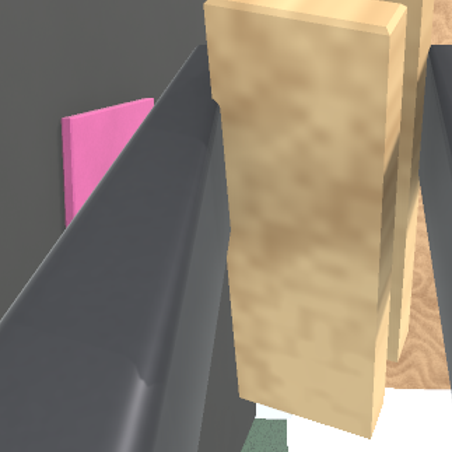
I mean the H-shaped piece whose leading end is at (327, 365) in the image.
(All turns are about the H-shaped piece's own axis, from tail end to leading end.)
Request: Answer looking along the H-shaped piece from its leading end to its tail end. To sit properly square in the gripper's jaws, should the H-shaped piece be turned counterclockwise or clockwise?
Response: clockwise
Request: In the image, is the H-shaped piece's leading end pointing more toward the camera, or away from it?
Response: away
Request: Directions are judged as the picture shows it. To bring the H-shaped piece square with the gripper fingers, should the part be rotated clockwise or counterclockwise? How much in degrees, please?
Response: counterclockwise, 20°
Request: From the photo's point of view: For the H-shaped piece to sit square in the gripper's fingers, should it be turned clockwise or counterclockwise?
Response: counterclockwise
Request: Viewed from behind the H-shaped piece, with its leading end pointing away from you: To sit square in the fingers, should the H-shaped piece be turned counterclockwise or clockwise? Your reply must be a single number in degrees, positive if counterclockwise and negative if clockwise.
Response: 20
